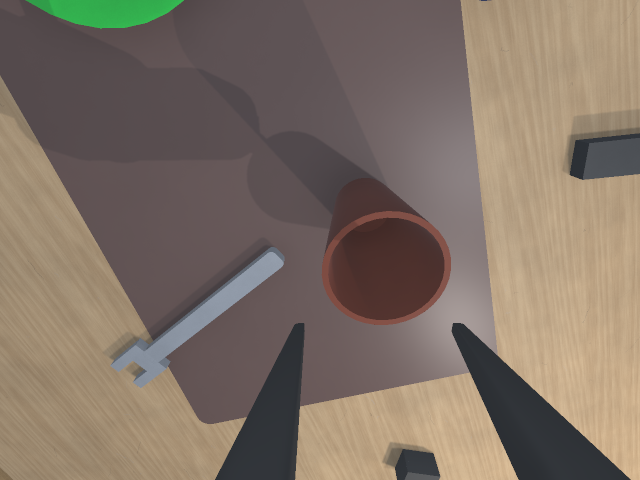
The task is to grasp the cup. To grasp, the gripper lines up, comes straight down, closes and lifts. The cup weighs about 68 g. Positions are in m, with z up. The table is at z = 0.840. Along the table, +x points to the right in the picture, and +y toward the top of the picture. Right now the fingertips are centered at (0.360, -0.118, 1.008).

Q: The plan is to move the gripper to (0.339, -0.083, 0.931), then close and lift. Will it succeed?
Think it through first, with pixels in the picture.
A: Open fingertips: (271, 187) and (375, 186)
Their height above the table: 0.091 m
Way in: clear.
Between the pads: nothing. They close 0.005 m to the side of it.
Answer: No.
